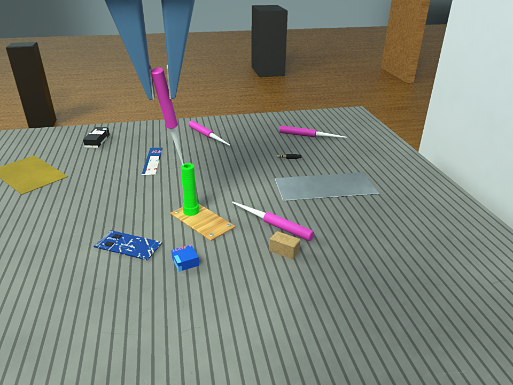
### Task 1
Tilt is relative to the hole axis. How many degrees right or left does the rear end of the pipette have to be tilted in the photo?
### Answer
8° right.
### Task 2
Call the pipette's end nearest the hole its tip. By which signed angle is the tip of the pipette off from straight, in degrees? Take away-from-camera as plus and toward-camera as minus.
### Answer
+8°
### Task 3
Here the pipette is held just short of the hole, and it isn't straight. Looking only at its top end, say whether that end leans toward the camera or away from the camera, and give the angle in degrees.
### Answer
Toward the camera, 8°
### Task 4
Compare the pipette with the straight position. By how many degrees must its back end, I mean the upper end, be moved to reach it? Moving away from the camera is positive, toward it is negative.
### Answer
+8°
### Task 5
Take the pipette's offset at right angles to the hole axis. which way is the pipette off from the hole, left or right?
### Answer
left
